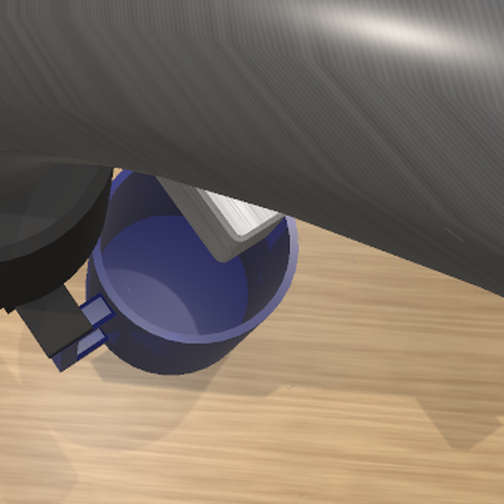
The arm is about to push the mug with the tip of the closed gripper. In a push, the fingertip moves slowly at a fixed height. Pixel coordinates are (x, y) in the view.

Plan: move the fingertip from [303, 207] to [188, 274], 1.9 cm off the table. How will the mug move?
It slides along with almost no turn.
